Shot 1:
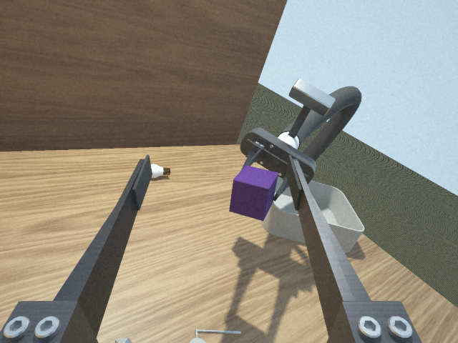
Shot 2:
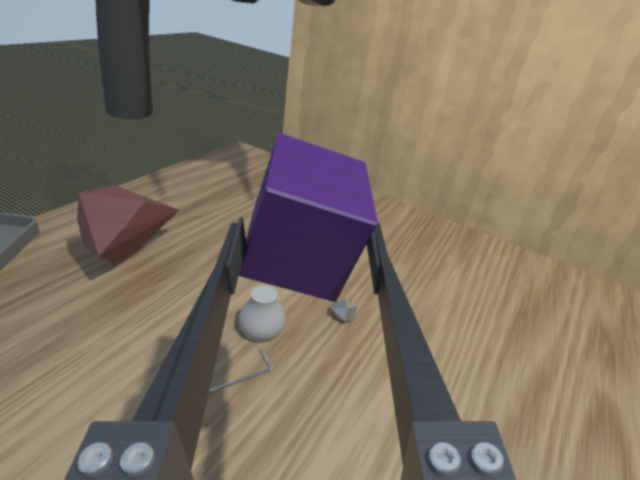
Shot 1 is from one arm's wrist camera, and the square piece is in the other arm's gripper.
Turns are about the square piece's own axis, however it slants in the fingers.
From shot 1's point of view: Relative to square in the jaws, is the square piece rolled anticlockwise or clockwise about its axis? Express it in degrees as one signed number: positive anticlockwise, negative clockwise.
+20

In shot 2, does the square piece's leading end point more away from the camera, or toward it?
away

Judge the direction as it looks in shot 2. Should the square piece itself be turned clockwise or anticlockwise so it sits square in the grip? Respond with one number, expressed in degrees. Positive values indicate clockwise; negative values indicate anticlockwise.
-20
